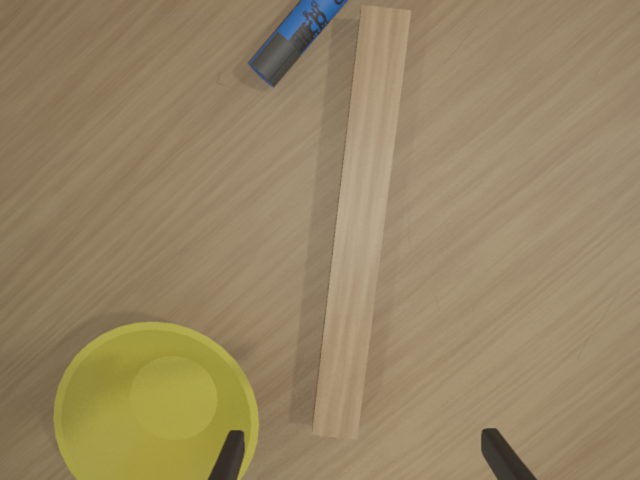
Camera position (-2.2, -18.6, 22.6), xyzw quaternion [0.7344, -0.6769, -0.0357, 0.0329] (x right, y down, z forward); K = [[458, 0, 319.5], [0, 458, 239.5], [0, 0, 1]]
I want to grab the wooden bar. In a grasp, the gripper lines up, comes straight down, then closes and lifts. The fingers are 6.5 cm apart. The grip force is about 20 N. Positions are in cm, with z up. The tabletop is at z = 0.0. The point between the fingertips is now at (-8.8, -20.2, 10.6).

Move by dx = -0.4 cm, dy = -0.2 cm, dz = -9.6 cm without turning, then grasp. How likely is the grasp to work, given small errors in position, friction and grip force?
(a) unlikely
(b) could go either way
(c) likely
c

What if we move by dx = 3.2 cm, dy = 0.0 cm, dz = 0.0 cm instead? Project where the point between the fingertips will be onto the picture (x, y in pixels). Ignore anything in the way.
(373, 327)

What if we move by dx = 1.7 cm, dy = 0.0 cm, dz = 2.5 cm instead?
(379, 428)

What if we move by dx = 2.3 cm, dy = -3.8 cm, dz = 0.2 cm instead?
(512, 372)

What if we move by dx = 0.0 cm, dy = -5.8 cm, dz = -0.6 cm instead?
(560, 445)

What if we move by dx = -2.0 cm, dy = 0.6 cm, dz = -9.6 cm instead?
(330, 374)

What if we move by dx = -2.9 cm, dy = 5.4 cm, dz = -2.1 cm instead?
(185, 477)

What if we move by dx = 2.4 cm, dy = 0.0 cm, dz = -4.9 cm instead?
(357, 310)
